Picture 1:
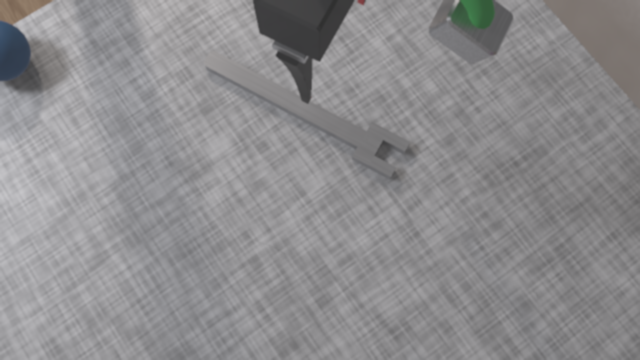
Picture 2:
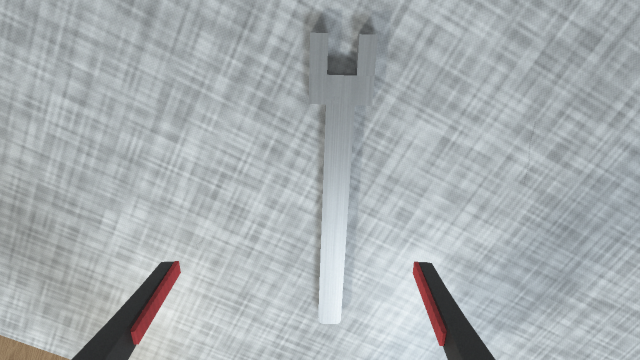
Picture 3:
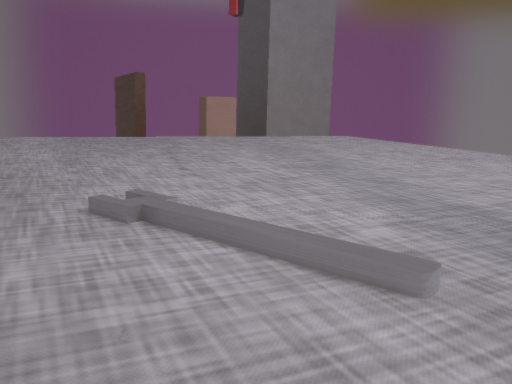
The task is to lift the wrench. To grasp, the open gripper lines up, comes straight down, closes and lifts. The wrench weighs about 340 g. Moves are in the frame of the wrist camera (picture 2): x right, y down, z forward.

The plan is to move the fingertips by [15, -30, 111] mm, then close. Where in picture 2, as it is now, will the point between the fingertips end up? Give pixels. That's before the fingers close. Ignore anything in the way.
[328, 184]

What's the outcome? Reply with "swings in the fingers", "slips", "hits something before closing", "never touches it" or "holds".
holds

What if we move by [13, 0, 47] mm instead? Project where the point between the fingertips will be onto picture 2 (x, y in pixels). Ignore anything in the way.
[328, 245]

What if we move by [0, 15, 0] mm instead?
[296, 307]

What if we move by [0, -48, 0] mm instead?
[296, 139]

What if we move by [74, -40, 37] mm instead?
[455, 164]

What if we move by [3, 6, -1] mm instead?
[304, 281]

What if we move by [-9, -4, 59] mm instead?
[285, 233]
